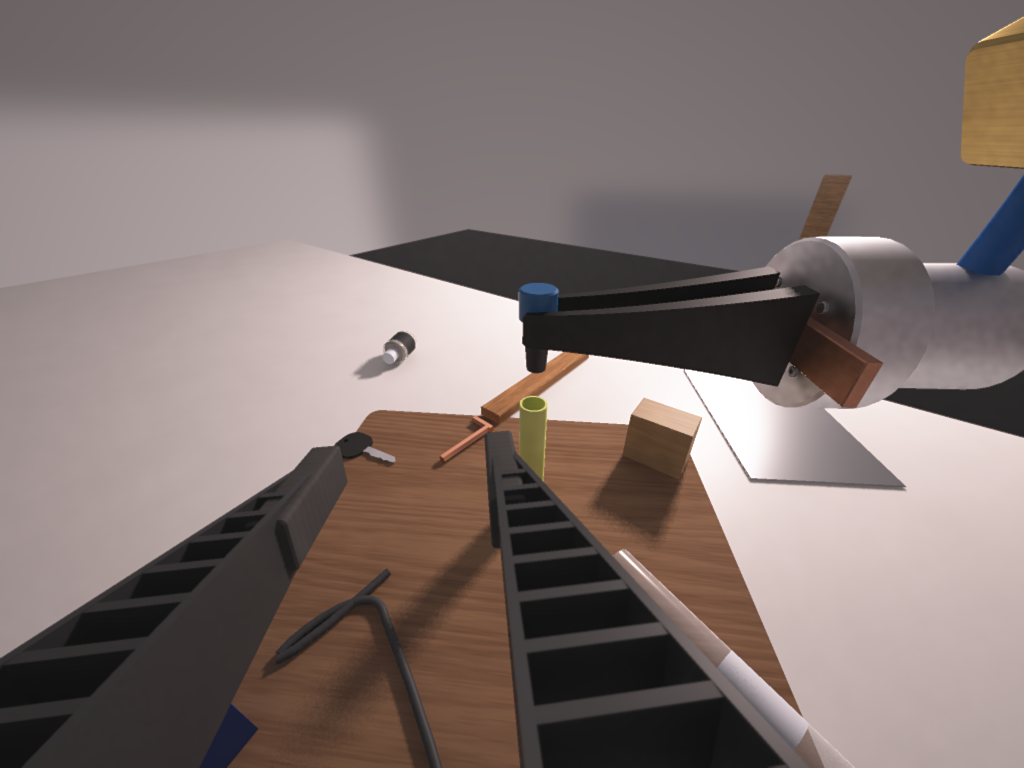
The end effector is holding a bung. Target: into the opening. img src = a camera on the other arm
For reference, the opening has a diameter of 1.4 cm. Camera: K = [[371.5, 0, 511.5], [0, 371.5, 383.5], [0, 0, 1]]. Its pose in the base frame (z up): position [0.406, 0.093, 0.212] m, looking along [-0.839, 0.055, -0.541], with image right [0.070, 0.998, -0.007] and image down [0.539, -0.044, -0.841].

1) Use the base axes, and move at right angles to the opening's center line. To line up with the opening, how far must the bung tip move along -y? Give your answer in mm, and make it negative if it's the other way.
0
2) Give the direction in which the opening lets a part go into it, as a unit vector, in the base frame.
[0.00, 0.00, -1.00]
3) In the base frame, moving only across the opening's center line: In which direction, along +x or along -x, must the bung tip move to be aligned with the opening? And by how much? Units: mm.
10 mm -x
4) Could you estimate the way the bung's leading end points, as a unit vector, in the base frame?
[0.00, 0.00, -1.00]
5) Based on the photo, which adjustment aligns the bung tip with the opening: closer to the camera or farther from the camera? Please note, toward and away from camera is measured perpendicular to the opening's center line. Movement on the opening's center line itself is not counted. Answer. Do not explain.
Farther
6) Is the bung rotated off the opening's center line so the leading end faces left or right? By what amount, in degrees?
0.0°
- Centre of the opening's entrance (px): (533, 403)
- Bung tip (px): (536, 368)
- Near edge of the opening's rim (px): (533, 410)
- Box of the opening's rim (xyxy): [521, 396, 545, 410]
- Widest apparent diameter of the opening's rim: 24 px
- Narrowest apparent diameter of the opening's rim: 14 px
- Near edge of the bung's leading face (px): (535, 373)
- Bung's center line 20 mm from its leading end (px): (537, 333)
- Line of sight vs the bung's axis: 59.7°
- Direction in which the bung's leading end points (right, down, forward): [0.01, 0.84, 0.54]
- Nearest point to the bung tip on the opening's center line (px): (534, 359)
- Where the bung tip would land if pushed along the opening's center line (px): (534, 413)
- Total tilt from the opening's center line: 0.0°
